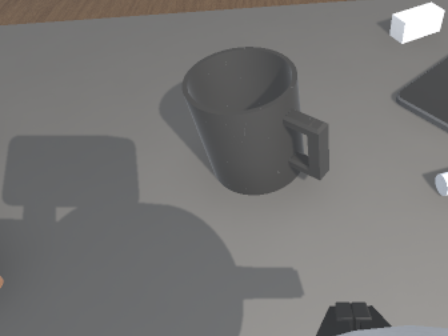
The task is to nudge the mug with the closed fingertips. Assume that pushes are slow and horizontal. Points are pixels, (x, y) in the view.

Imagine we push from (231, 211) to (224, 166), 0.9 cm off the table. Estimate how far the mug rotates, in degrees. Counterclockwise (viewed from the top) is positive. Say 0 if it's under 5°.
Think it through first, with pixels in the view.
In the view, it goes mostly up.
The center of mass is at (258, 132). Projected to the push's height, it's at (263, 154).
The push's line passes left of the center of mass.
Pushing up, left of the center of mass, turns it clockwise.
Answer: -27
